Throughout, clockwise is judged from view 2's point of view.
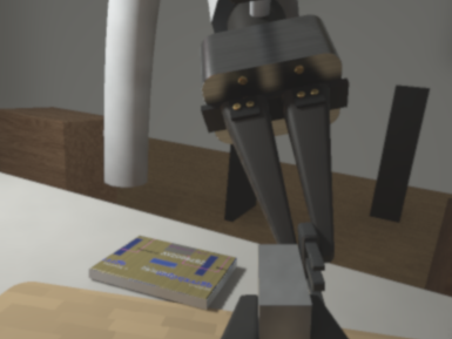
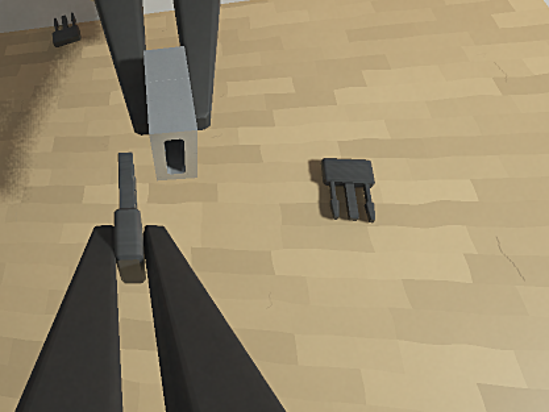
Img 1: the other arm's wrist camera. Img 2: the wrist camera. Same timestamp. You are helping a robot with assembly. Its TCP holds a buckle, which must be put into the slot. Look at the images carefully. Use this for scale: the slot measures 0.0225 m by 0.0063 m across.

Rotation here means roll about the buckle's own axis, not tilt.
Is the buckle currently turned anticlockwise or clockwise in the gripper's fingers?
anticlockwise
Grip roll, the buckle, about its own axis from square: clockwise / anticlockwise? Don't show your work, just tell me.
anticlockwise
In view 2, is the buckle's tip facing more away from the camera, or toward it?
away
